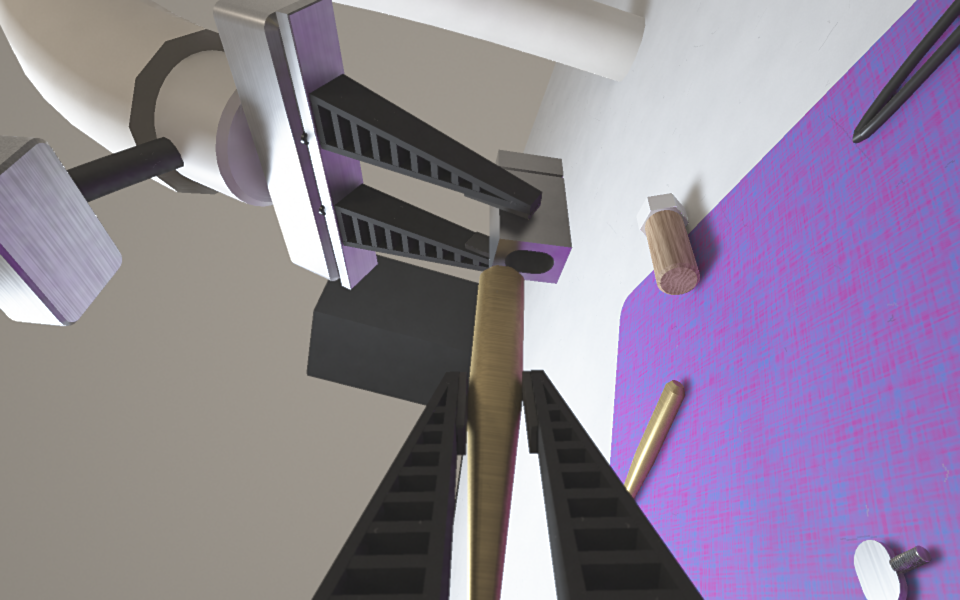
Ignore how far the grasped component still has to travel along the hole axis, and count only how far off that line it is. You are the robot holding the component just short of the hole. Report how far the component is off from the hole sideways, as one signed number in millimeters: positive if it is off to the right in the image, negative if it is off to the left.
-9 mm

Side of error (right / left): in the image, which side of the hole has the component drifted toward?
Left

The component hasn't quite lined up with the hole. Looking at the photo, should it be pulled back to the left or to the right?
It should be pulled back to the right.

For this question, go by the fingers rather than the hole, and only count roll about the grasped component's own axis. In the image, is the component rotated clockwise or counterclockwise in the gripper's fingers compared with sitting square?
clockwise

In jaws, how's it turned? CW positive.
+10°

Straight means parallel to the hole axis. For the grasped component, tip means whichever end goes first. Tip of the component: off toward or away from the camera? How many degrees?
Away, 6°

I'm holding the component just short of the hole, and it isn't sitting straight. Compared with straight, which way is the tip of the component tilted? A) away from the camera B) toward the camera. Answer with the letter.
A

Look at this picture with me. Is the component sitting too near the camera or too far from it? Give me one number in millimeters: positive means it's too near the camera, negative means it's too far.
-1 mm

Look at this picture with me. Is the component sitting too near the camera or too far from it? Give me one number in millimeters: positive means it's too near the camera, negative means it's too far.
-1 mm

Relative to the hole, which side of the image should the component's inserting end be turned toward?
Left

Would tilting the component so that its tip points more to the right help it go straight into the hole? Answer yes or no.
no

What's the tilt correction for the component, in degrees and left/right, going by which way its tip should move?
3° left
